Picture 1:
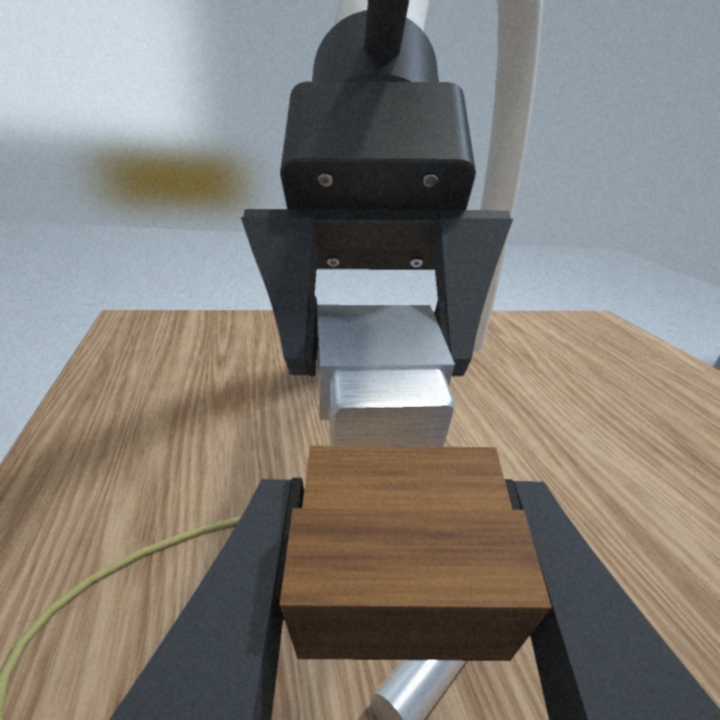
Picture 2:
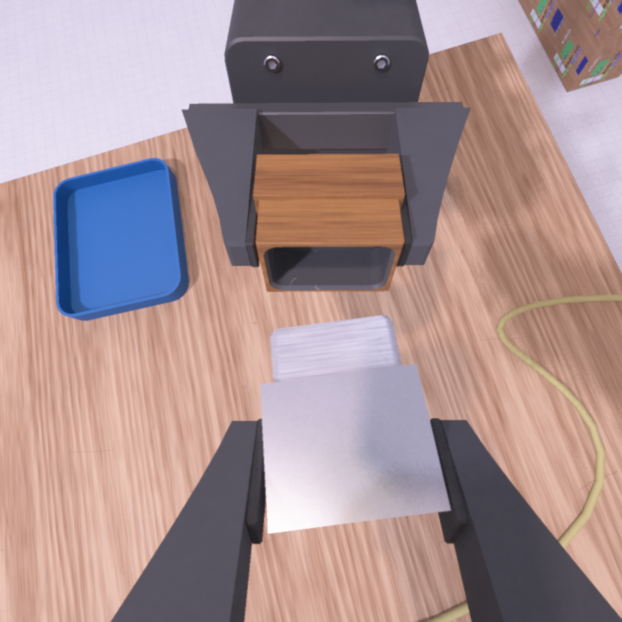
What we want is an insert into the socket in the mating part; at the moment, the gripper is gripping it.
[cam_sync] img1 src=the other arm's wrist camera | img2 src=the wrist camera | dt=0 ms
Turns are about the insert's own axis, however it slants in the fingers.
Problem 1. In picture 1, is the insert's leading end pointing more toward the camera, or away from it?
toward
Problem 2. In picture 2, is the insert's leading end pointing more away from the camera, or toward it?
away
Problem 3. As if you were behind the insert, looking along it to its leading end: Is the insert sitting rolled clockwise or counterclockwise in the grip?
counterclockwise
